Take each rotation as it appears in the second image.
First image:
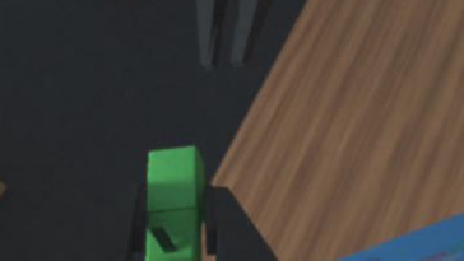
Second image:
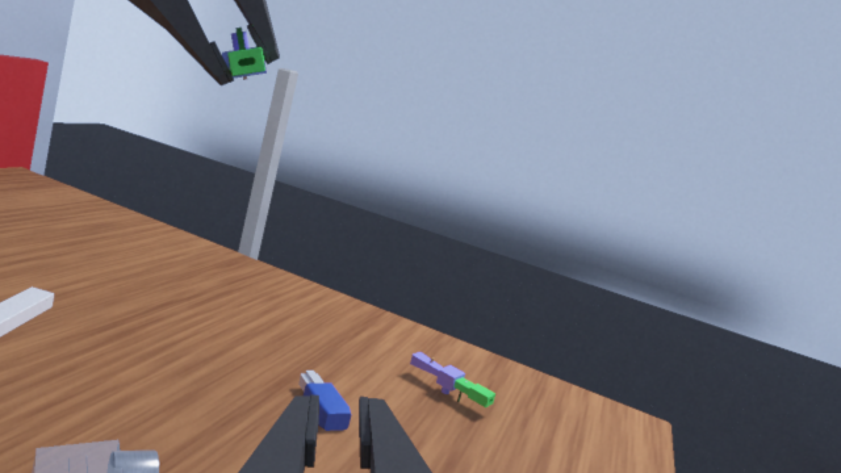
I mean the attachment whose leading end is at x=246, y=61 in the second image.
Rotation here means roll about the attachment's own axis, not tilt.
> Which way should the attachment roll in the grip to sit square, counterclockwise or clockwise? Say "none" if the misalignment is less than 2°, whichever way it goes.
counterclockwise
